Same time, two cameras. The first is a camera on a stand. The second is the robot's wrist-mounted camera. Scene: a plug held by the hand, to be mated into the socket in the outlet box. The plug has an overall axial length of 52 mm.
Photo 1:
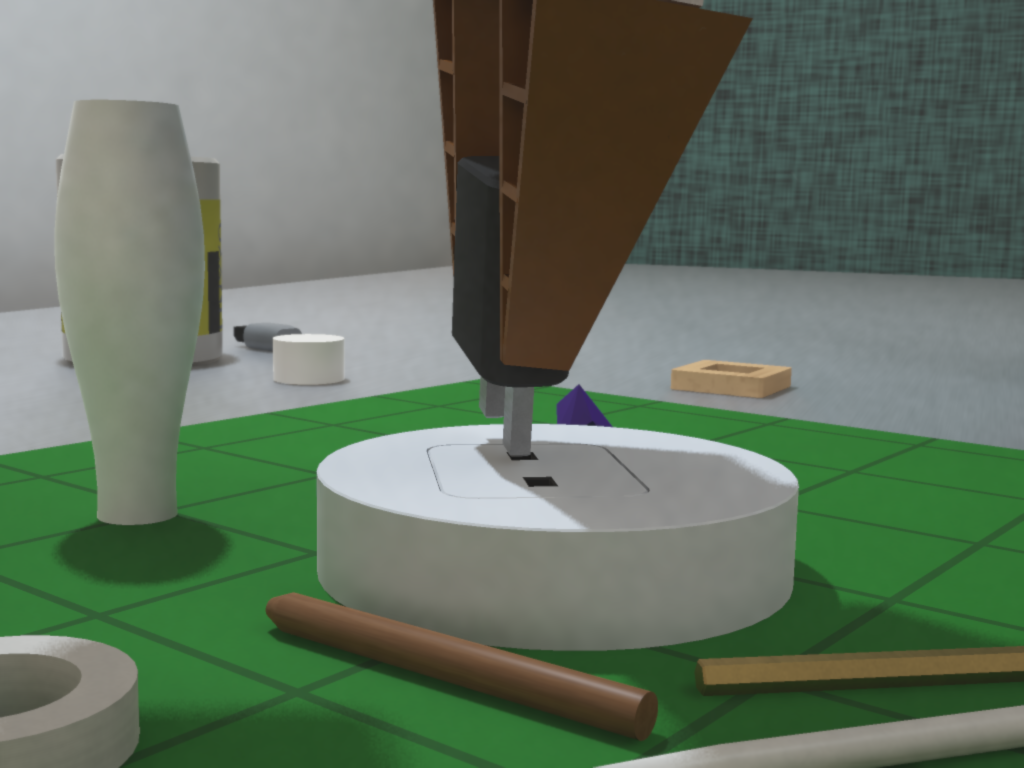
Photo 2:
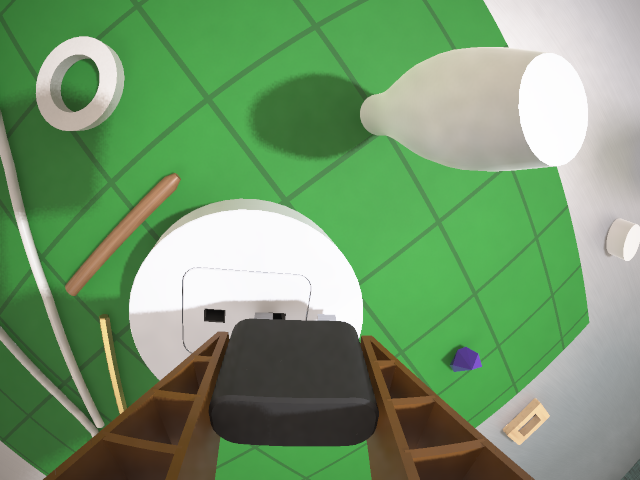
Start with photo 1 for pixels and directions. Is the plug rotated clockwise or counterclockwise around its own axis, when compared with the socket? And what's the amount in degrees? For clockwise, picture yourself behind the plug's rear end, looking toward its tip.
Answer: Counterclockwise, 6°
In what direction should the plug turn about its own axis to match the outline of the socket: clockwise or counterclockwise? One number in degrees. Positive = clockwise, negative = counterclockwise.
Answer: 6
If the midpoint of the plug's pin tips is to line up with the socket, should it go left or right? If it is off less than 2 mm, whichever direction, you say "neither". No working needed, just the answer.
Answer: Right
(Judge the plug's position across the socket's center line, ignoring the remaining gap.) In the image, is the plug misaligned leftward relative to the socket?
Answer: Yes
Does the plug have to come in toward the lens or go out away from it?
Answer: in
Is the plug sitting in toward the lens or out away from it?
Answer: out
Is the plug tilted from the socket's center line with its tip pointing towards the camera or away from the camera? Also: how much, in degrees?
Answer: Away, 9°
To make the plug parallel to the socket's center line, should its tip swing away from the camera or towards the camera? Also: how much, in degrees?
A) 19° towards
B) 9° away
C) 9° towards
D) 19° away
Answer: C
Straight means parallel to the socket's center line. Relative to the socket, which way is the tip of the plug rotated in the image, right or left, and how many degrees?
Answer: Left, 2 degrees
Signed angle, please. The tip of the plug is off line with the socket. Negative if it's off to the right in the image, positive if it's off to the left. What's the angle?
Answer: 2°
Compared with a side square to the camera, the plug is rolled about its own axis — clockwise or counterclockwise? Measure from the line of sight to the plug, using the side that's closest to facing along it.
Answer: Counterclockwise
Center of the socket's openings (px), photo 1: (530, 468)
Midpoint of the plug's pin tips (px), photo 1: (503, 431)
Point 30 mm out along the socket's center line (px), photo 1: (534, 308)
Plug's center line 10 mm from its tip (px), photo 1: (505, 384)
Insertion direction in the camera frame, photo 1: [-0.02, 0.99, 0.15]
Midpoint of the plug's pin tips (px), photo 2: (295, 317)
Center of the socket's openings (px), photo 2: (244, 317)
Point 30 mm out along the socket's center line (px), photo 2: (247, 368)
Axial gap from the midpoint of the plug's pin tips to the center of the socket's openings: 3.6 mm
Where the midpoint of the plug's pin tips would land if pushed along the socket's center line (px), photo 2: (293, 312)
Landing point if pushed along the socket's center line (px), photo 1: (502, 449)
